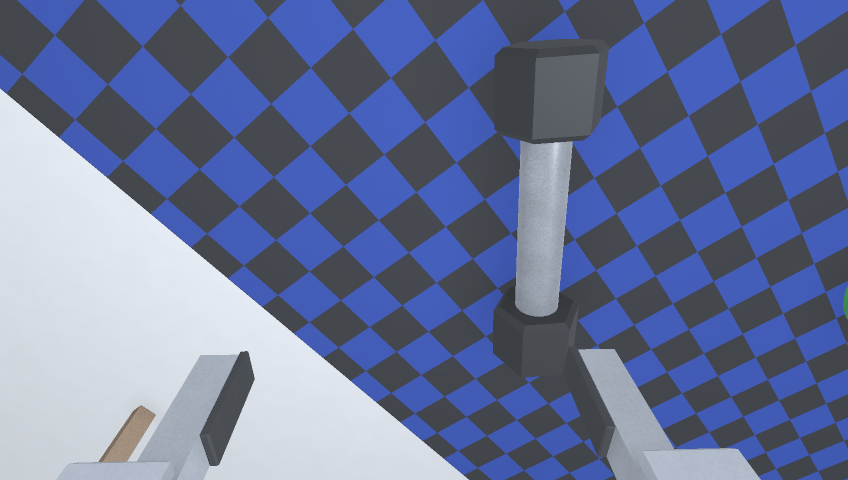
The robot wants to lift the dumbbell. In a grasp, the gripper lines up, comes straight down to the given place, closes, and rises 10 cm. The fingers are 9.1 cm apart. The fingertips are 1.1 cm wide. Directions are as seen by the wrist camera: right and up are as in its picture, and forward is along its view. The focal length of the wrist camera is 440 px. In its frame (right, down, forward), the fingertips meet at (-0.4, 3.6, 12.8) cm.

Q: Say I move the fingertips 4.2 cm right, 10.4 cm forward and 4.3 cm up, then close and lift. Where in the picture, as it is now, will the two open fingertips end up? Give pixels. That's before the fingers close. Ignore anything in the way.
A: (410, 226) and (582, 224)

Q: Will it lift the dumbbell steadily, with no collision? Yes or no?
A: Yes

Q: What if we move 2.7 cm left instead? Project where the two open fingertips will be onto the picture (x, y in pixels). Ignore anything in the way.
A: (157, 364) and (472, 359)

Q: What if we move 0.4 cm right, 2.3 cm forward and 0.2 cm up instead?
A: (290, 340) and (555, 336)

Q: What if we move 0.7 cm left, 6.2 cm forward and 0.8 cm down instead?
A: (291, 342) and (502, 338)

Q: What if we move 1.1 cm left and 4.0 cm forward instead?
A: (263, 334) and (502, 331)
